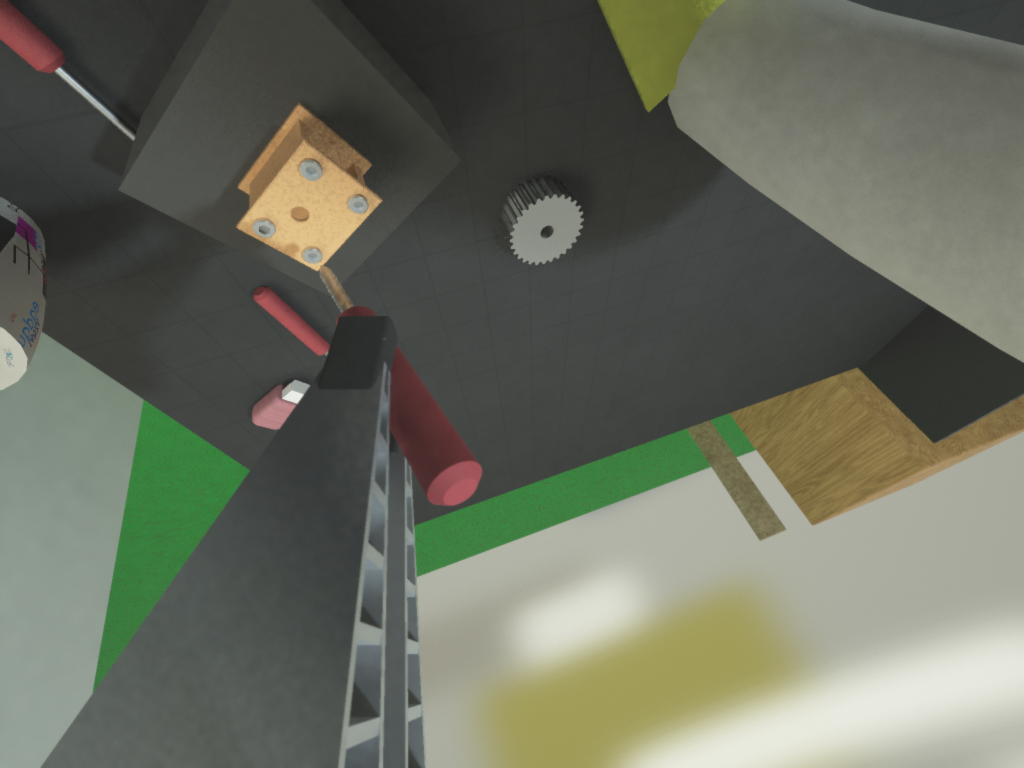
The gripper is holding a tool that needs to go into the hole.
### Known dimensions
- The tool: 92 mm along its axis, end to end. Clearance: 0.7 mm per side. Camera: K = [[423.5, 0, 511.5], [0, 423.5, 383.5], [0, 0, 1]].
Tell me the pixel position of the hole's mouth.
(300, 214)

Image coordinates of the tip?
(321, 265)

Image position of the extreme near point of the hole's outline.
(299, 207)

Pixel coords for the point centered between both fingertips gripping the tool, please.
(381, 355)

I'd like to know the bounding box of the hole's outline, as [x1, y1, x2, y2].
[290, 207, 309, 222]

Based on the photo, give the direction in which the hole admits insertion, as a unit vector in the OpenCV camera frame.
[-0.33, -0.78, 0.54]

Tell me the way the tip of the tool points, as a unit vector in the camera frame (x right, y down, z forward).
[-0.53, -0.58, 0.61]

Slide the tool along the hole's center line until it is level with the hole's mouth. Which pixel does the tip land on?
(316, 228)

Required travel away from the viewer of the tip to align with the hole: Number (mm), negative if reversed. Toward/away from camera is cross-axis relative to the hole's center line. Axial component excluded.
-4.6

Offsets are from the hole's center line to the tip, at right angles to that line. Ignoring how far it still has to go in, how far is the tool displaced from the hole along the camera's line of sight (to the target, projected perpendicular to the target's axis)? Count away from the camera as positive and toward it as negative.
+4.6 mm

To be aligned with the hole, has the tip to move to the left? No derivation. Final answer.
Yes

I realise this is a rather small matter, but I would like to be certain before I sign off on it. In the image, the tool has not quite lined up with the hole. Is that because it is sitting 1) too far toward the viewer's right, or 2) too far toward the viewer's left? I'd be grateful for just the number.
1

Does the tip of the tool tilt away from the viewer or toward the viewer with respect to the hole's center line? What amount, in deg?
Away, 13.5°

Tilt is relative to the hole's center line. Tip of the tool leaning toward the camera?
No

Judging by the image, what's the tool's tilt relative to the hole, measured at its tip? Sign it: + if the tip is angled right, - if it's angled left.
-10.1°

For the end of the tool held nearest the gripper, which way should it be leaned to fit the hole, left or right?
left
